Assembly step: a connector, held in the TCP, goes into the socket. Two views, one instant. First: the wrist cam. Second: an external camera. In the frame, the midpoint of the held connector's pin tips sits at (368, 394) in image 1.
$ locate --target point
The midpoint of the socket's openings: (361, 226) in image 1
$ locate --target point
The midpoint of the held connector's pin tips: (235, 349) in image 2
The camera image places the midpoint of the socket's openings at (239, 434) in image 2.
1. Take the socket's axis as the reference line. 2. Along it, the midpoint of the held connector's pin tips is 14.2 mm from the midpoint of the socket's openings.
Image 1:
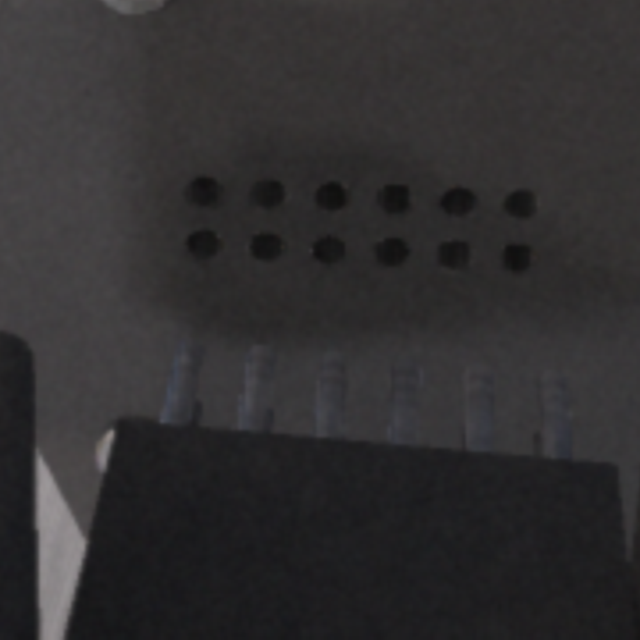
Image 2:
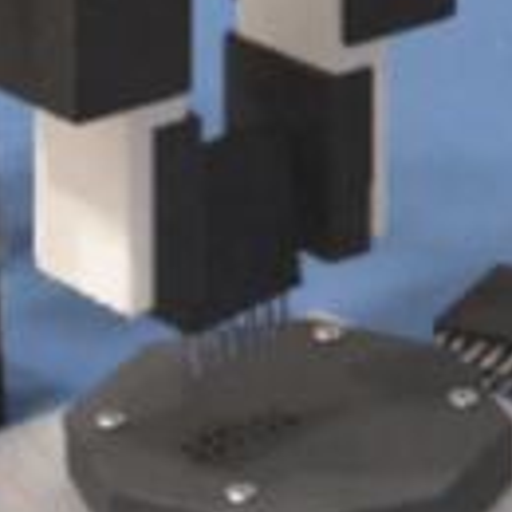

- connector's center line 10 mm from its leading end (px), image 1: (358, 544)
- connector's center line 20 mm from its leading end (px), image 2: (222, 231)
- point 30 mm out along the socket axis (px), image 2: (231, 254)
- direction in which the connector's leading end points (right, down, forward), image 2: [0.12, 0.92, 0.36]
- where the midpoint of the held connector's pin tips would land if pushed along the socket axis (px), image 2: (238, 433)
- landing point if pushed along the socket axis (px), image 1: (362, 225)

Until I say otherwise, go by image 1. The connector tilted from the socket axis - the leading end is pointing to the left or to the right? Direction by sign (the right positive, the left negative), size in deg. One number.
4

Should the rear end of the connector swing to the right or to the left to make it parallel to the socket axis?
right

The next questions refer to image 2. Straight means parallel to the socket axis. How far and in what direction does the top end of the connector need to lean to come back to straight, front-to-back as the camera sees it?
2° away from the camera

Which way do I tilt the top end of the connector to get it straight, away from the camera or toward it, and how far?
Away from the camera, 2 degrees
